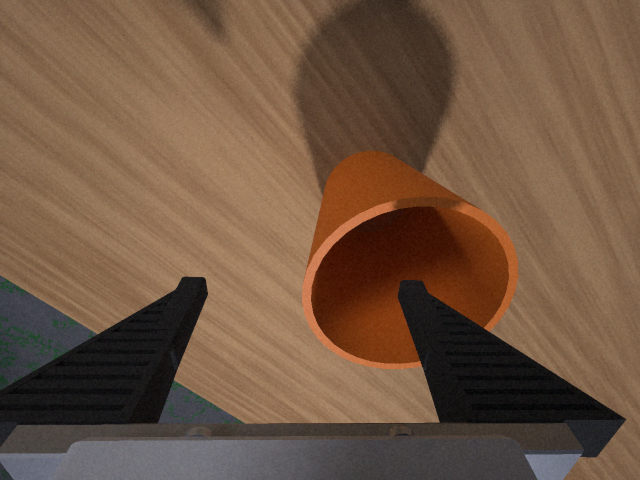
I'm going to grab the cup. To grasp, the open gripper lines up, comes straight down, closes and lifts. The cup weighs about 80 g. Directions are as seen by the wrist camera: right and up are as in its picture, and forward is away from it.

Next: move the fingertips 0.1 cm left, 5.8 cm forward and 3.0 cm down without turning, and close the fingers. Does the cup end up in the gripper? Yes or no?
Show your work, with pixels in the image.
Open fingertips: (244, 331) and (370, 332)
Their height above the table: 8.4 cm
Way in: a finger hits the cup at (378, 366).
Answer: No

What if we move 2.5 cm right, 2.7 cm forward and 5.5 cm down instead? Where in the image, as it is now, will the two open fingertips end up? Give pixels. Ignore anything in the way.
(292, 413) and (444, 413)

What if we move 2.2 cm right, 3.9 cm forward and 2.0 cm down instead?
(287, 320) and (428, 321)

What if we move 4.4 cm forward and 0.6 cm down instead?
(239, 287) and (376, 289)

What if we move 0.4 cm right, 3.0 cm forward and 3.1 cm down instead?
(241, 352) and (391, 353)

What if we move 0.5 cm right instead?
(224, 286) and (415, 288)

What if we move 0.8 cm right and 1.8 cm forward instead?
(243, 279) and (407, 282)

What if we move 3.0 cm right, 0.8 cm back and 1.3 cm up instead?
(299, 247) and (503, 251)
